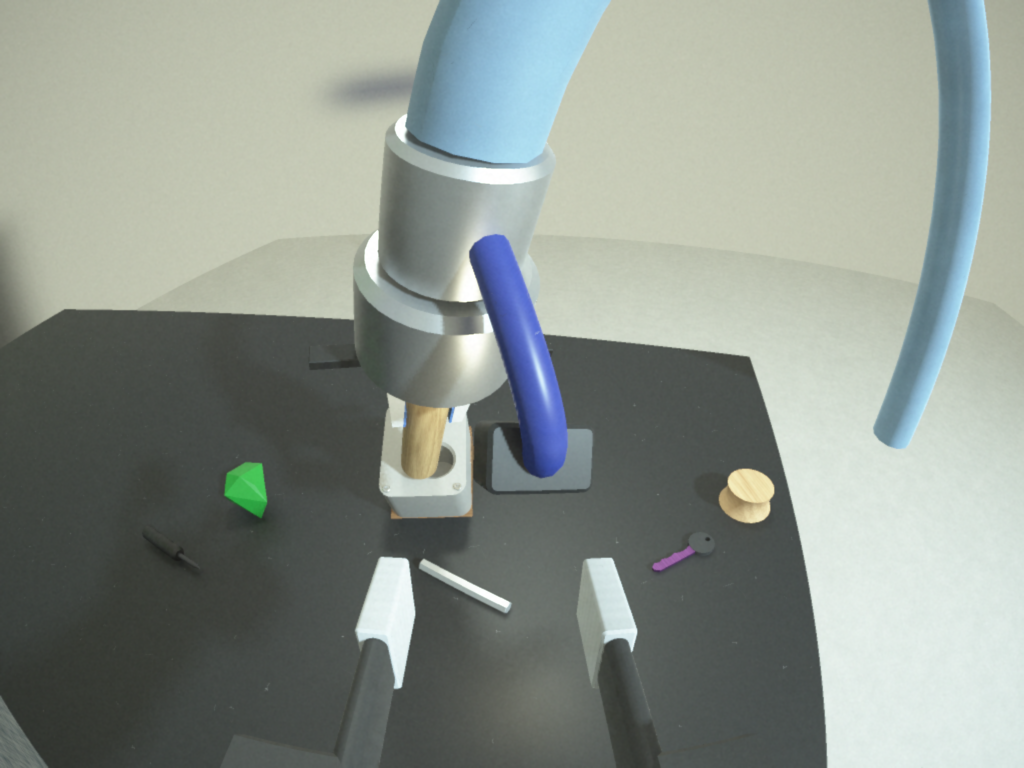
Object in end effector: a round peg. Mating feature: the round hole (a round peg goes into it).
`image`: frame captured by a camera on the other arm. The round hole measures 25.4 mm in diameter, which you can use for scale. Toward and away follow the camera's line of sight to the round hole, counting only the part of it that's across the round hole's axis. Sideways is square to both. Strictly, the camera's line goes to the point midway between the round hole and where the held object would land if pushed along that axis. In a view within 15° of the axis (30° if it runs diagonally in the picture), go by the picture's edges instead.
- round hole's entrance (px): (434, 459)
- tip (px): (419, 462)
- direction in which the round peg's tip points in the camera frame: [-0.22, 0.60, 0.77]
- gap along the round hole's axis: 4.2 mm
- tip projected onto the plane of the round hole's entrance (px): (420, 465)
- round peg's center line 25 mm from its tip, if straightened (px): (411, 444)
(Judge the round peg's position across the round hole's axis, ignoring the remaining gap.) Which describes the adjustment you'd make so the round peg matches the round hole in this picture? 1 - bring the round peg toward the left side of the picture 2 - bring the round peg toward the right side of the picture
2
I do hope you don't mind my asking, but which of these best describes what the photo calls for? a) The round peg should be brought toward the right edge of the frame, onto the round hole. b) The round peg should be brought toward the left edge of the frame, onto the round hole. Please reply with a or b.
a
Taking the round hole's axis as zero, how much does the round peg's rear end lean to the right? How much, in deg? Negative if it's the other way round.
13
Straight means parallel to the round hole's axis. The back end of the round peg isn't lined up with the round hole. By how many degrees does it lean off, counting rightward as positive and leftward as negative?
+13°
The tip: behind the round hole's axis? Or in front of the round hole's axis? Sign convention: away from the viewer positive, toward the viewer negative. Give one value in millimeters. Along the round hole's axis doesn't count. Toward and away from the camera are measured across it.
-0.9
